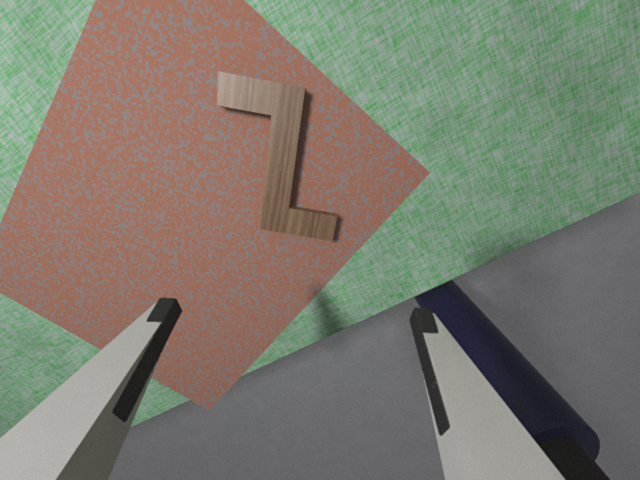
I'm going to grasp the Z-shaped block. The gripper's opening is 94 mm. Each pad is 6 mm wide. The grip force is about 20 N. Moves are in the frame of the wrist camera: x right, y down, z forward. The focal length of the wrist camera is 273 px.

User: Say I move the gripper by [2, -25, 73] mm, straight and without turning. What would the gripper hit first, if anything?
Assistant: Nothing

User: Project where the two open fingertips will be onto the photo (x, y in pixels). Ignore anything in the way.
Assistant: [238, 241] and [377, 246]

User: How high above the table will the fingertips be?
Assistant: 46 mm
